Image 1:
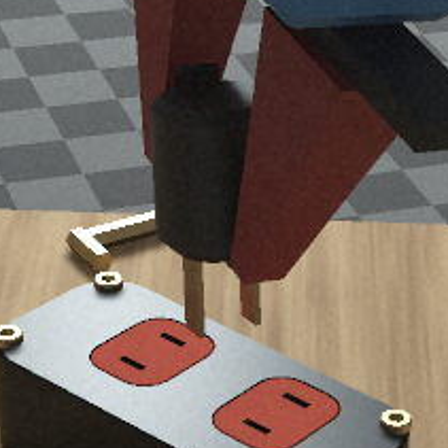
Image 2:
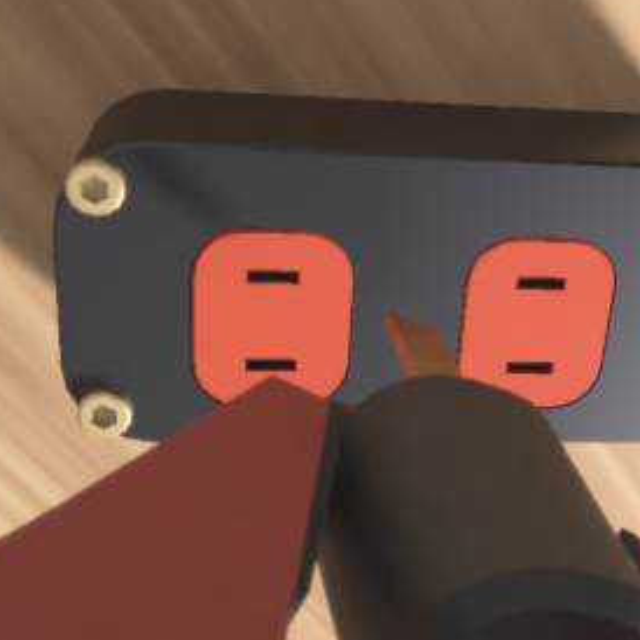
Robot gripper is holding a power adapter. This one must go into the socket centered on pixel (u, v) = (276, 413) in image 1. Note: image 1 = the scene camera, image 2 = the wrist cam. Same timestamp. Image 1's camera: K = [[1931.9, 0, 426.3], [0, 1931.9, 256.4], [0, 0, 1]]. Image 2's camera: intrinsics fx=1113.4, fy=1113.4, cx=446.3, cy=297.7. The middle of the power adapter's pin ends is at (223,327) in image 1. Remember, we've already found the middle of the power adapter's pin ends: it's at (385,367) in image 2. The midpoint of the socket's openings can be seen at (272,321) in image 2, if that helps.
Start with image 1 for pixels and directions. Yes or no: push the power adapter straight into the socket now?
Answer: No. Tilt the power adapter's tail end 3° right and 9° toward the camera, pivoting on its leading end. Roll it 22° counterclockwise, as seen from its tail end. Shift the power adapter 12 mm right and 6 mm toward the camera. Then slide it straight in.
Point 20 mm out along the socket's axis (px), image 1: (279,332)
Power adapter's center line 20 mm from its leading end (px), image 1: (220,236)
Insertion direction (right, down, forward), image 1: [-0.07, 0.86, 0.50]
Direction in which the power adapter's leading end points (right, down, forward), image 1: [-0.01, 0.93, 0.37]
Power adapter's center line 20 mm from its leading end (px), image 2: (430,474)
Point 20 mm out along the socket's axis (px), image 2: (273,399)
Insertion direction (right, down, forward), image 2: [-0.15, -0.42, 0.90]
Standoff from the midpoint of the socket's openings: 17 mm
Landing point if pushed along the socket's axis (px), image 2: (372,306)
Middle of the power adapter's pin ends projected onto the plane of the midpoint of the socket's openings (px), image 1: (222,394)
